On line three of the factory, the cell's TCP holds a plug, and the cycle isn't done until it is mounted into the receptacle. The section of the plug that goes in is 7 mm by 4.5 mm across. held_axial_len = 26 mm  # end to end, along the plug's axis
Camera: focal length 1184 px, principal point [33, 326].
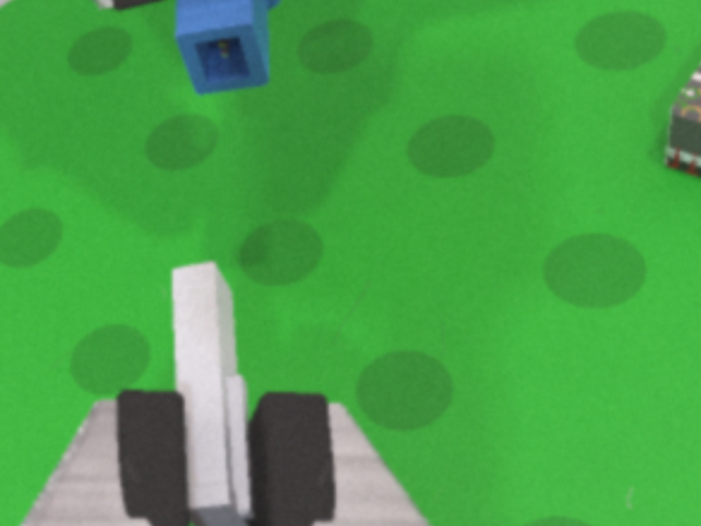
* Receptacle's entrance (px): [223, 60]
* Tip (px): [202, 279]
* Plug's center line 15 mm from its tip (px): [209, 409]
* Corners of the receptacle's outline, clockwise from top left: [193, 43], [238, 36], [251, 77], [208, 84]
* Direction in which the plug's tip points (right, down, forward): [0.02, -0.89, 0.45]
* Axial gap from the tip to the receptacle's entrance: 27.7 mm
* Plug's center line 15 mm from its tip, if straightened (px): [199, 410]
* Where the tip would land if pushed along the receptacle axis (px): [206, 69]

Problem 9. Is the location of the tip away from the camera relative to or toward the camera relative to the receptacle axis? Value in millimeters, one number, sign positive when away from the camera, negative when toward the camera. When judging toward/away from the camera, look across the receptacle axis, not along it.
1.5

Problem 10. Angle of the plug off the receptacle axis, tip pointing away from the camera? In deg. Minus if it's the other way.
0

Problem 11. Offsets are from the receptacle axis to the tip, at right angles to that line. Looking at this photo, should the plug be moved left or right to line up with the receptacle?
It should be moved right.

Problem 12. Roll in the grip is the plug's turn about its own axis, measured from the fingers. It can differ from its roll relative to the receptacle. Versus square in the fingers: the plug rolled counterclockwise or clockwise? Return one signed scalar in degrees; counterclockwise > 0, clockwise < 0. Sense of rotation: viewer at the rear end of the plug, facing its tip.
23
